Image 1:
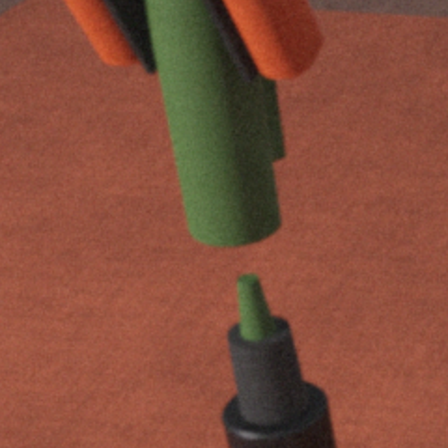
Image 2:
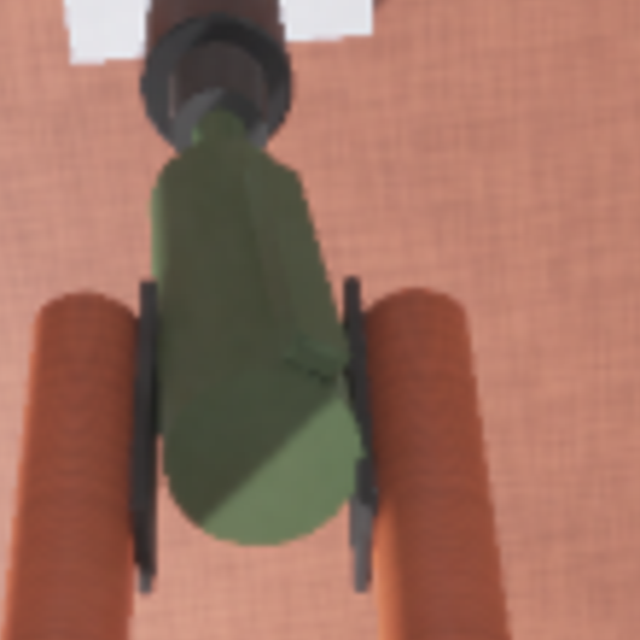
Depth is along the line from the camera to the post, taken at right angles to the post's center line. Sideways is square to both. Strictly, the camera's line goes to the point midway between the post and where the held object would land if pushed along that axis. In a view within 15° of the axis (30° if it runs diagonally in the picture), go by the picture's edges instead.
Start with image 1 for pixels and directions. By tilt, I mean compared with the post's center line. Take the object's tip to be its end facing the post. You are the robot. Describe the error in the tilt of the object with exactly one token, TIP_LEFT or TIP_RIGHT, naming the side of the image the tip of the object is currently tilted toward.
TIP_LEFT
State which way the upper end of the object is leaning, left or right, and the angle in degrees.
Right, 2 degrees
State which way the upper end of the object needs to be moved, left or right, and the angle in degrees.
Left, 2 degrees
